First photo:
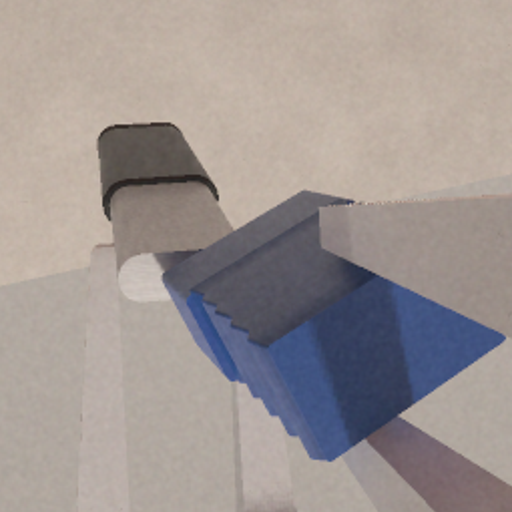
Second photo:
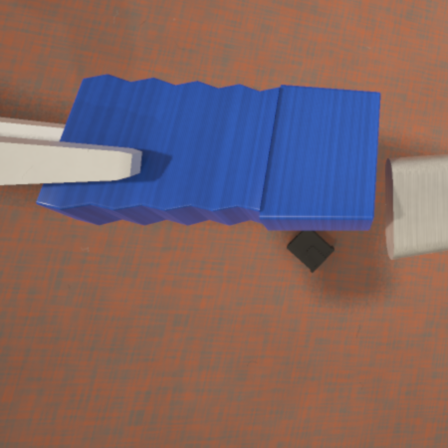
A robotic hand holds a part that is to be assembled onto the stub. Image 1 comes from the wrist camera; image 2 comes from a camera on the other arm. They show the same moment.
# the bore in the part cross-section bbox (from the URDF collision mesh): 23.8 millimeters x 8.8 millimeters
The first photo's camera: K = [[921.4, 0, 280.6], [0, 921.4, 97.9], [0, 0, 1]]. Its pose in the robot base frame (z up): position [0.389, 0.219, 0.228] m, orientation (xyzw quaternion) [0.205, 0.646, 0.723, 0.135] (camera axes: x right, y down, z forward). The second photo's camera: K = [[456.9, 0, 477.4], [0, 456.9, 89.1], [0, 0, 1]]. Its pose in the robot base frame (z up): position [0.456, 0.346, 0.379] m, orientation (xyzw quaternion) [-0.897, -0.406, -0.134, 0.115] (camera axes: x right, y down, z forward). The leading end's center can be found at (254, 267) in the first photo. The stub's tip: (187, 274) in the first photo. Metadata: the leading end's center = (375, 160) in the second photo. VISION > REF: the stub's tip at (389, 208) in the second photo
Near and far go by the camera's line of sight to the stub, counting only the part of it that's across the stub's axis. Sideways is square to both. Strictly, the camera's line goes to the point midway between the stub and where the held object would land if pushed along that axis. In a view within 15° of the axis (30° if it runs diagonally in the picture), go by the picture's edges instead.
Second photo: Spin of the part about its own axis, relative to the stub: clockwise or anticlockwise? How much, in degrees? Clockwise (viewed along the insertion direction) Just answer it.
Anticlockwise, 25°
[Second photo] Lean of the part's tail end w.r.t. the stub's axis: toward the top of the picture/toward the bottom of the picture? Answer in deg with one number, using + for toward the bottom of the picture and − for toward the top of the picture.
-7
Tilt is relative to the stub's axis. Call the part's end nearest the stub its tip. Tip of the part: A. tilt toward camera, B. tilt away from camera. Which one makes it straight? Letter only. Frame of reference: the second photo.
B
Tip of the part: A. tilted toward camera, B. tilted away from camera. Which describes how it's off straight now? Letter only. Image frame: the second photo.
A
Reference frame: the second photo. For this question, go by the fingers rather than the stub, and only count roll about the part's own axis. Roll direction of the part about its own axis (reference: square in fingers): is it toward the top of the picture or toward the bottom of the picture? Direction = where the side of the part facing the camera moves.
Up
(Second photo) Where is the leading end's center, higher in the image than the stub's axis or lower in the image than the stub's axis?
Higher
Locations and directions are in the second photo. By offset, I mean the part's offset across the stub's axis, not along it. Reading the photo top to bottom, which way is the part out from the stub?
Toward the top
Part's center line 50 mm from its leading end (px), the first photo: (364, 327)
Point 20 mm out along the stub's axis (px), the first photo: (201, 314)
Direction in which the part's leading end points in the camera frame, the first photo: [-0.29, 0.03, 0.96]
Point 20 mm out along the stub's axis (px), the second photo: (297, 219)
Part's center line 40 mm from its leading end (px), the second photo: (182, 153)
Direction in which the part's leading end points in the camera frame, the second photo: [0.96, 0.08, 0.26]
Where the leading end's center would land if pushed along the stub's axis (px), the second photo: (387, 159)
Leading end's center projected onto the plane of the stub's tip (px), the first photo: (251, 262)
